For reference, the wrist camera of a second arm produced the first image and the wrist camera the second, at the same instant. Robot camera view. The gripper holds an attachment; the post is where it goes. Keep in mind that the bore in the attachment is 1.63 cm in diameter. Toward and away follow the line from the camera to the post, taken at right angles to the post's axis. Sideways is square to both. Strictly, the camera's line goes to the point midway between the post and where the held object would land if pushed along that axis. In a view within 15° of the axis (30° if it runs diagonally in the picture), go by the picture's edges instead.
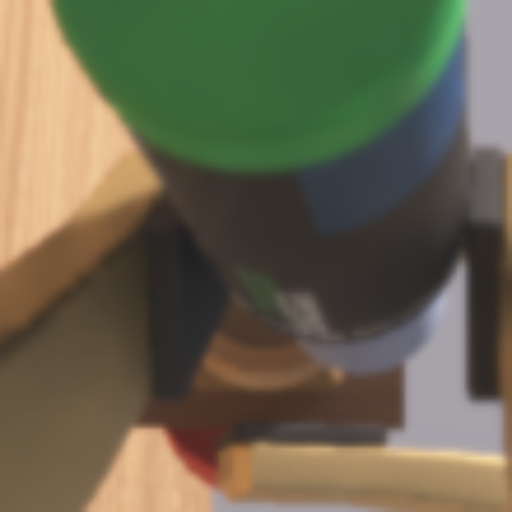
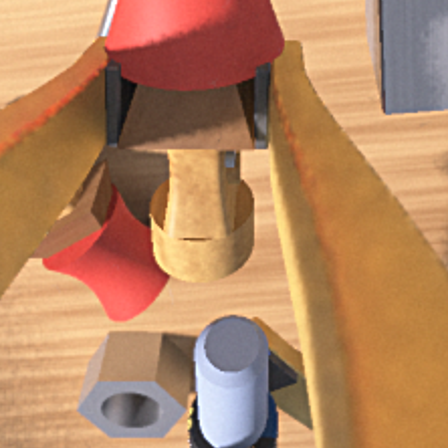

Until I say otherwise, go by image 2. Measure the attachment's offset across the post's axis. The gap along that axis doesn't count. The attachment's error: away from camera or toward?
Away from the camera.
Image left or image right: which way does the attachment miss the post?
Image left
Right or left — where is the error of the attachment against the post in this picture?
Left
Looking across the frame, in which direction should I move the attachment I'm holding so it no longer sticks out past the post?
To the right.
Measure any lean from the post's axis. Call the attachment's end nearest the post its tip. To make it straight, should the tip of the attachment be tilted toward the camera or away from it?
The tip should be tilted 8° away from the camera.
